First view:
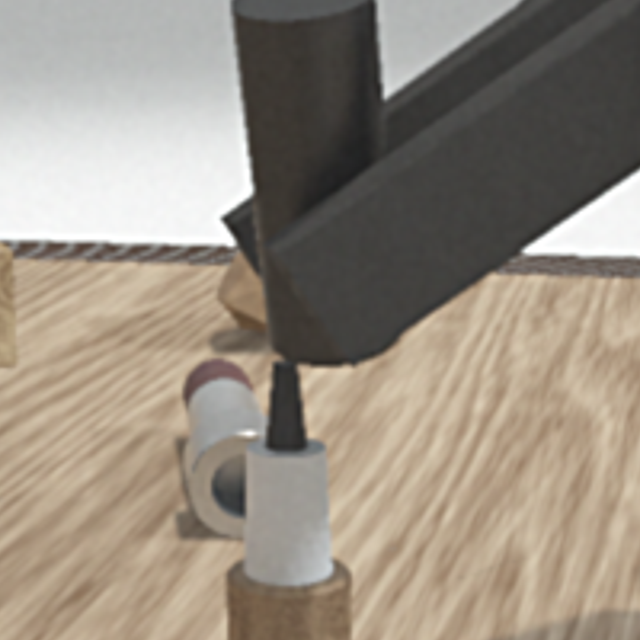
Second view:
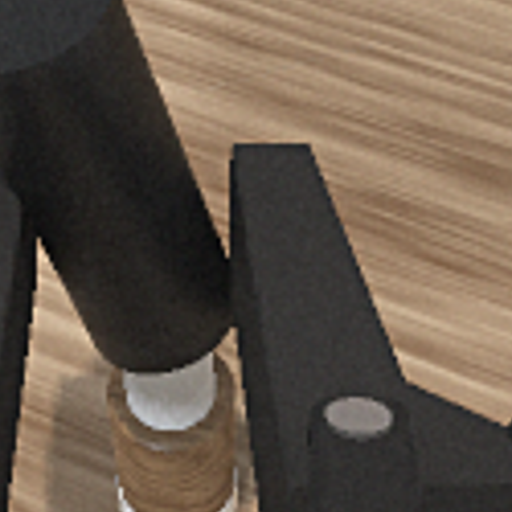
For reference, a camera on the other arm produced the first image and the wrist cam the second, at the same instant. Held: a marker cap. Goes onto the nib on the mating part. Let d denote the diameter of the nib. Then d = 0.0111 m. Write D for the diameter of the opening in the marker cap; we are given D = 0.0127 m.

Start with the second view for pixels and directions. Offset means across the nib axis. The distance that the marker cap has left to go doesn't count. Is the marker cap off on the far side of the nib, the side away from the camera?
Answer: No
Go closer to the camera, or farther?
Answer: Farther.
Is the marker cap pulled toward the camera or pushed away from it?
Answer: pulled
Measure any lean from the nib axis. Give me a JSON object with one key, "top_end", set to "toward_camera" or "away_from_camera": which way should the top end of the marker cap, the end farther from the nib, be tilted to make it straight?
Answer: {"top_end": "toward_camera"}
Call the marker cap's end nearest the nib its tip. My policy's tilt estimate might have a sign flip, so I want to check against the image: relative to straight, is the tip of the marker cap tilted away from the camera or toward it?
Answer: The tip is tilted toward the camera.
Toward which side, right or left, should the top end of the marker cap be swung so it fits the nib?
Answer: right
